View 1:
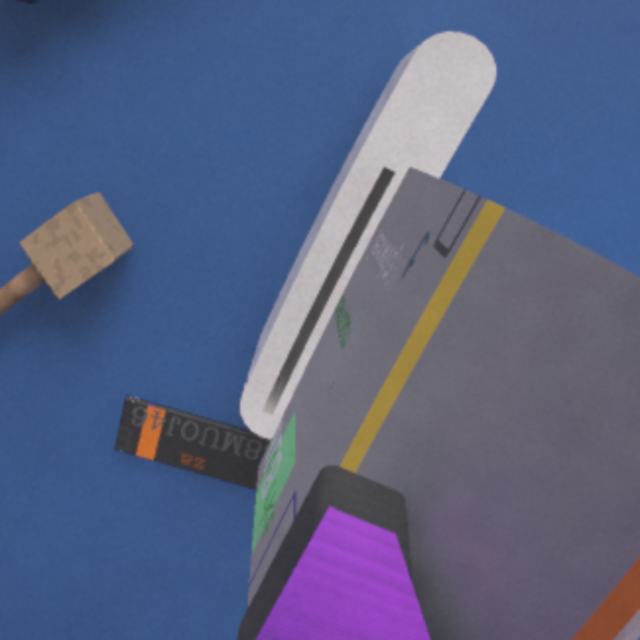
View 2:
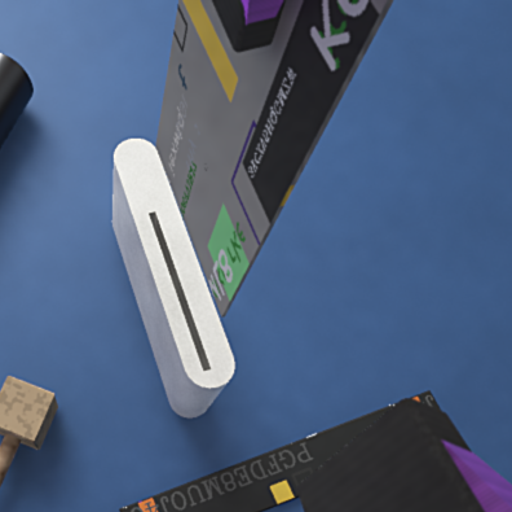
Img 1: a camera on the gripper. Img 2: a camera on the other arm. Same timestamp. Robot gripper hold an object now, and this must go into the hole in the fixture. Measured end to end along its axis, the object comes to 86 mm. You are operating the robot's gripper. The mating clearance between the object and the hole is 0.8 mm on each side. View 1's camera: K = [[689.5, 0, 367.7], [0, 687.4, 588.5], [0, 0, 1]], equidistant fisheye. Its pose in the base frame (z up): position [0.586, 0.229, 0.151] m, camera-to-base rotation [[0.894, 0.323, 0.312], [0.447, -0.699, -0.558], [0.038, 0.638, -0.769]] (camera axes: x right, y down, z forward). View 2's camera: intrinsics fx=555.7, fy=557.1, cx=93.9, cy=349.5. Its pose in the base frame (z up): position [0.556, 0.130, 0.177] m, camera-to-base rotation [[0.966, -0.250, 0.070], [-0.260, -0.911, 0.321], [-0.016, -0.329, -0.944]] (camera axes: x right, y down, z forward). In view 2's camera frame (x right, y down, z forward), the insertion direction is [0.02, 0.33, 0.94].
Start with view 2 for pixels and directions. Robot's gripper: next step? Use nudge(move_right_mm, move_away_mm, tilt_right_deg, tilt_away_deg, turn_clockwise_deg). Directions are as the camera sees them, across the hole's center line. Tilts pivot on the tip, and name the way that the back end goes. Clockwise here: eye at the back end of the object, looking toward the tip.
nudge(2.0, -3.1, -1, -3, 0)
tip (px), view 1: [329, 324]
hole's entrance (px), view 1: [323, 296]
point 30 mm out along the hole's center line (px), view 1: [319, 347]
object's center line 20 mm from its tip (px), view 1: [336, 369]
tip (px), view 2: [187, 226]
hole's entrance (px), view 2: [178, 287]
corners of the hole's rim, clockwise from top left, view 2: [148, 213], [155, 211], [211, 369], [203, 371]
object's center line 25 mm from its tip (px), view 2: [206, 160]
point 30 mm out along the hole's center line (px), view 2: [192, 236]
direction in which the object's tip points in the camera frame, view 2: [-0.01, 0.37, 0.93]
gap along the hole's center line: 29.0 mm
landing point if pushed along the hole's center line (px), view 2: [174, 276]
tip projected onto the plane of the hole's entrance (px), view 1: [331, 279]
